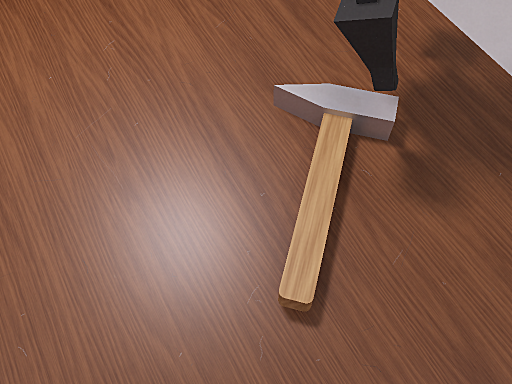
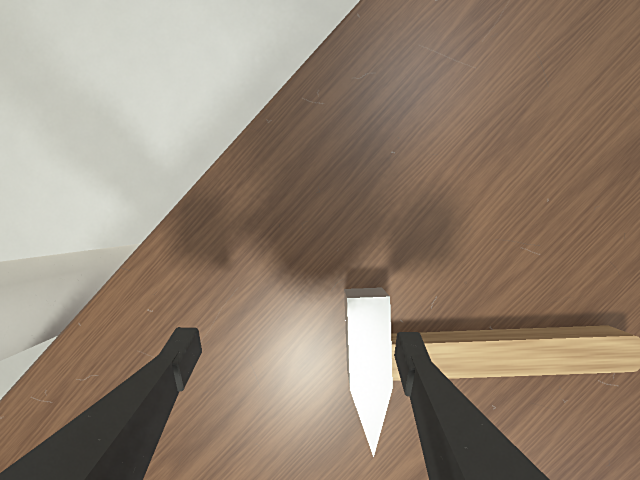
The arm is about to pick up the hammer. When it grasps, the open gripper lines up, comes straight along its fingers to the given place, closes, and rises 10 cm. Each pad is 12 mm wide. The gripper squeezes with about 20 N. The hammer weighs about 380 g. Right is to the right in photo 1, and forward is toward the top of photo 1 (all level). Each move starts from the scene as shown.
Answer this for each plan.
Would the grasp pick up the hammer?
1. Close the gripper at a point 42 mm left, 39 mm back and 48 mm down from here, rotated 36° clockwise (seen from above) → Yes
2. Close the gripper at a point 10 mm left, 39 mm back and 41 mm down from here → Yes
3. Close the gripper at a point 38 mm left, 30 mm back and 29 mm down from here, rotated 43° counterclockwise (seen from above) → No
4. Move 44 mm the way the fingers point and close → No
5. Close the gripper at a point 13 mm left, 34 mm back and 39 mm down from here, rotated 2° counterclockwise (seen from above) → Yes
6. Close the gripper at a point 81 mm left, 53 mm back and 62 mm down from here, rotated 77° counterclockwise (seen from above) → No
